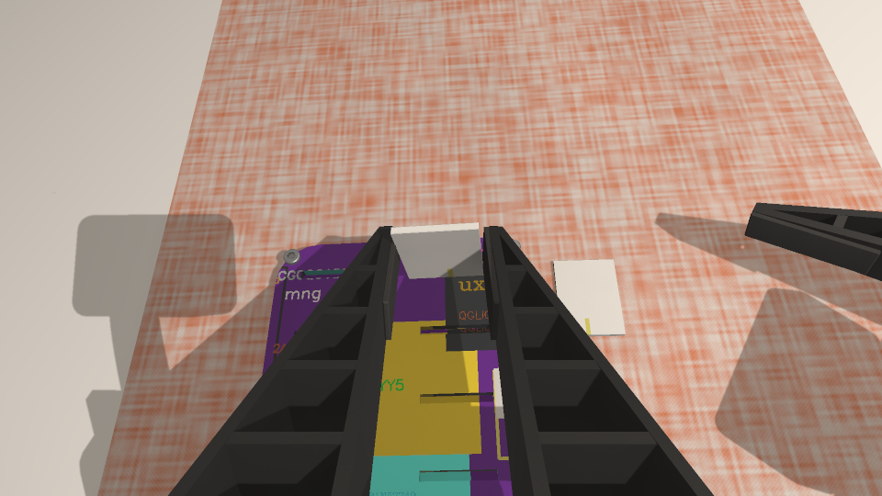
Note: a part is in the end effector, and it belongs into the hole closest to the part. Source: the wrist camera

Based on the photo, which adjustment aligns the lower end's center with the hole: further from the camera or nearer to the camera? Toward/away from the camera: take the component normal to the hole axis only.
Nearer
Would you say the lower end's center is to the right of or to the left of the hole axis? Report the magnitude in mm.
0 mm
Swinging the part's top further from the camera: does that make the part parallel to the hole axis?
Yes
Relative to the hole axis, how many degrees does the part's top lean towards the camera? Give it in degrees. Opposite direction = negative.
3
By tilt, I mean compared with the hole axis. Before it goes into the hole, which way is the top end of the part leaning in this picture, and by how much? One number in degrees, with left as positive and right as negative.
3°
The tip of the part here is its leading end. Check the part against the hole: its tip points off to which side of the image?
Right
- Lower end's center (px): (446, 274)
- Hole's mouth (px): (454, 329)
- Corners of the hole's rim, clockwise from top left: (420, 326), (489, 324), (490, 332), (420, 334)
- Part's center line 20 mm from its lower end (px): (439, 247)
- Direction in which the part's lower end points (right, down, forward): [0.11, 0.43, 0.89]
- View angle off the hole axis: 21 deg
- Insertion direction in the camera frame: [0.07, 0.48, 0.87]
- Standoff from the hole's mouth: 29 mm
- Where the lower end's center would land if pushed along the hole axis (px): (451, 309)
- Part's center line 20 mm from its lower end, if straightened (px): (442, 244)
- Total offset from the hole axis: 8 mm
